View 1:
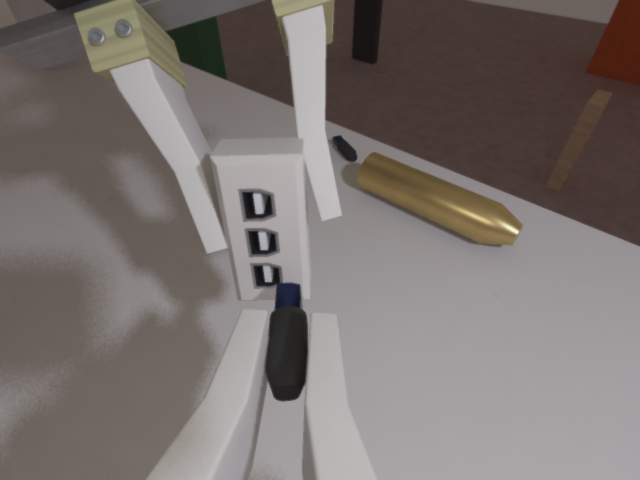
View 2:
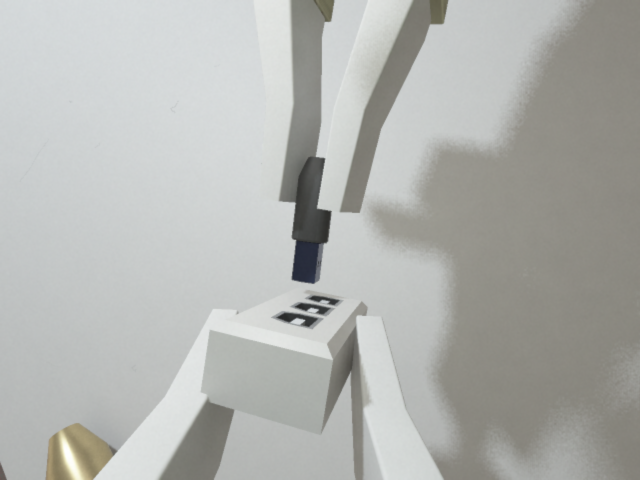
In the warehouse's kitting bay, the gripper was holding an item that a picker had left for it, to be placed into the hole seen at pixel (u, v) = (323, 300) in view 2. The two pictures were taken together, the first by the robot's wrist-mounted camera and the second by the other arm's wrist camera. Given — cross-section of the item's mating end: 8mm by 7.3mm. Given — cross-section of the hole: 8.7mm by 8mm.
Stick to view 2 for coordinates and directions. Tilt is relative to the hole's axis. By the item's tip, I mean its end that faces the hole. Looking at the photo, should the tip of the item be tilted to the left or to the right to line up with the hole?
To the left.
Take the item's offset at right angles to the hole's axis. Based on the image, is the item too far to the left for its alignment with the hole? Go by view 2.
Yes
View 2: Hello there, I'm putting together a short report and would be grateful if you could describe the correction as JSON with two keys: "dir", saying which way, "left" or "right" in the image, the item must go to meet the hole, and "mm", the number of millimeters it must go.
{"dir": "right", "mm": 6.3}
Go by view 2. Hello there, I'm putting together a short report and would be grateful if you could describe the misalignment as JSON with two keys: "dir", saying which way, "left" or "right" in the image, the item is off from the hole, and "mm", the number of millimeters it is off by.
{"dir": "left", "mm": 6.3}
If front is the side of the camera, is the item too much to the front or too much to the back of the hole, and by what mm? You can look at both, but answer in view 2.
Too much to the back, 5.2 mm.
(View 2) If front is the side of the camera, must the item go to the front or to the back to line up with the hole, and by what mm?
To the front, 5.2 mm.
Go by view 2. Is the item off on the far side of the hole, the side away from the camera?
Yes
